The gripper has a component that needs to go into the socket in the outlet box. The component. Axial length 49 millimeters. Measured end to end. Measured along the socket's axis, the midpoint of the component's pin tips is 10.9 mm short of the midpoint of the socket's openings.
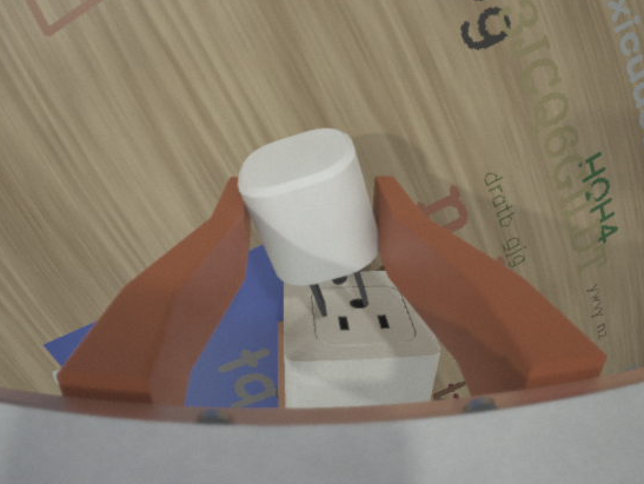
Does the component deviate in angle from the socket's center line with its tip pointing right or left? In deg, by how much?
Right, 16 deg

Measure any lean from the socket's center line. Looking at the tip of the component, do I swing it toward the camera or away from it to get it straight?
Toward

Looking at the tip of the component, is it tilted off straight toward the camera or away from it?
Away

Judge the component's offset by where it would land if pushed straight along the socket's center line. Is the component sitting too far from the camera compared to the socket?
No

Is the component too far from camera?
No

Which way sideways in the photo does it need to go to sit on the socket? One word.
right

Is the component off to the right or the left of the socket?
It's off to the left.

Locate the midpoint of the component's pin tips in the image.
[342, 293]

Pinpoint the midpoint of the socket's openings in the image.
[361, 313]

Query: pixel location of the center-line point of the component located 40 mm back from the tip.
[304, 186]

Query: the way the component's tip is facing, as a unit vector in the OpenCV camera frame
[0.30, 0.82, 0.48]

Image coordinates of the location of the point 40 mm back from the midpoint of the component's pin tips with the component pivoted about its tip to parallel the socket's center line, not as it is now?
[348, 168]

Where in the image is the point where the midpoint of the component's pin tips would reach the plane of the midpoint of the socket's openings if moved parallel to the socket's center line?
[340, 321]
